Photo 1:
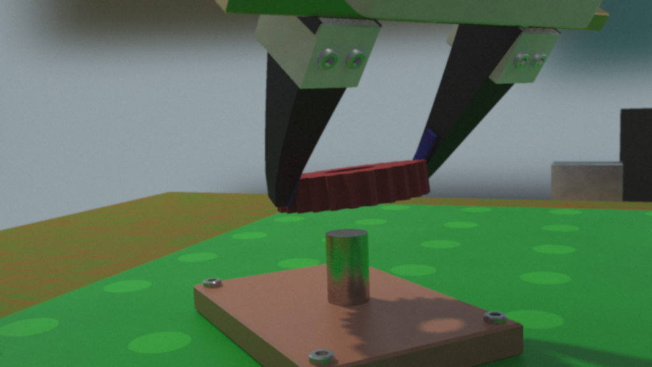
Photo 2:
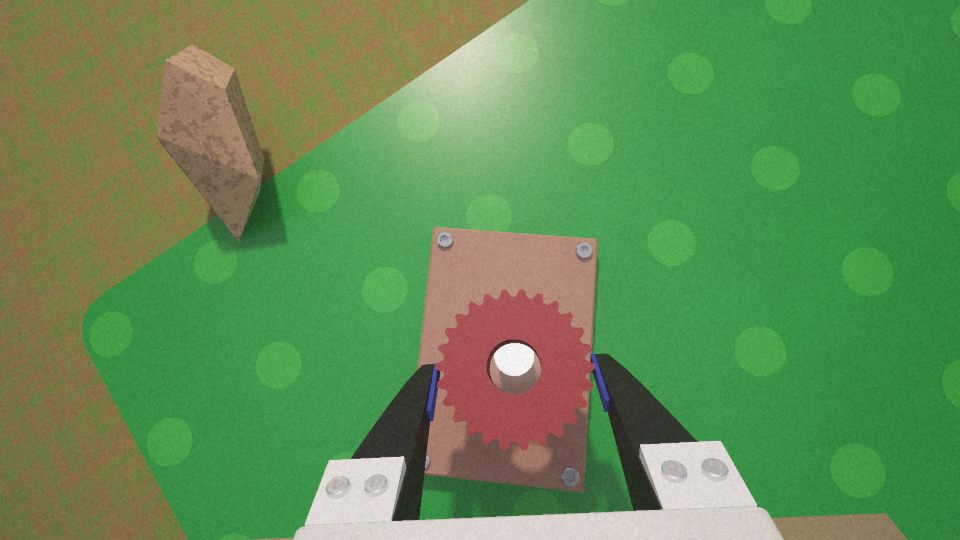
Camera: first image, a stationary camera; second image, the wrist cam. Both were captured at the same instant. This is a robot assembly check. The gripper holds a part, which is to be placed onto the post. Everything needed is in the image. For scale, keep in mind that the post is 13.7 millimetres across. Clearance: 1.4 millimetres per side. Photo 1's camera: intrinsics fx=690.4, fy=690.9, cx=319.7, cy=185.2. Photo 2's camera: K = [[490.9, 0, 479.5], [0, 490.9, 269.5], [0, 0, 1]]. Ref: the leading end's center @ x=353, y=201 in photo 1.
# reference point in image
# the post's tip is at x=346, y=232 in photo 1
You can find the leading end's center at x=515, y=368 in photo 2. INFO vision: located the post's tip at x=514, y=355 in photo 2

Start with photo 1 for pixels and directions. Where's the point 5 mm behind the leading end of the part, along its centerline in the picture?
x=351, y=185
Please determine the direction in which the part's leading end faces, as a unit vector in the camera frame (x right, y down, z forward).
[0.13, 0.99, 0.06]
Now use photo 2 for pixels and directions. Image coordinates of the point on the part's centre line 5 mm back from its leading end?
x=514, y=367
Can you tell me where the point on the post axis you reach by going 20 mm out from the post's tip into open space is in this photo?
x=514, y=355
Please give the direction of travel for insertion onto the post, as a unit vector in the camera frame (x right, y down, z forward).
[0.07, 0.16, 0.98]
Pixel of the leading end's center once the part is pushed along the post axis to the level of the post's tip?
x=515, y=367
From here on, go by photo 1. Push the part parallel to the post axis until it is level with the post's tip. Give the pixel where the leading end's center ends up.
x=354, y=234
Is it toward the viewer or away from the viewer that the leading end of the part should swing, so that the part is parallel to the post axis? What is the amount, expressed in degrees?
3° away
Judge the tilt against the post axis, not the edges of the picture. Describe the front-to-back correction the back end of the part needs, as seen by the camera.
Leaning toward the camera
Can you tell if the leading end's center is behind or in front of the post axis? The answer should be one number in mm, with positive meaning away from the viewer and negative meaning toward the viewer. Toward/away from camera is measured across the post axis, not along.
-3
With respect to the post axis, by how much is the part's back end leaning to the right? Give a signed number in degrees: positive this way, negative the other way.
-6
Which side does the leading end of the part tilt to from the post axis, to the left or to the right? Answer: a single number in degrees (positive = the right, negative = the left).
6
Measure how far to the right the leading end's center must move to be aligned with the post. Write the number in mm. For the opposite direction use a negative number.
-3
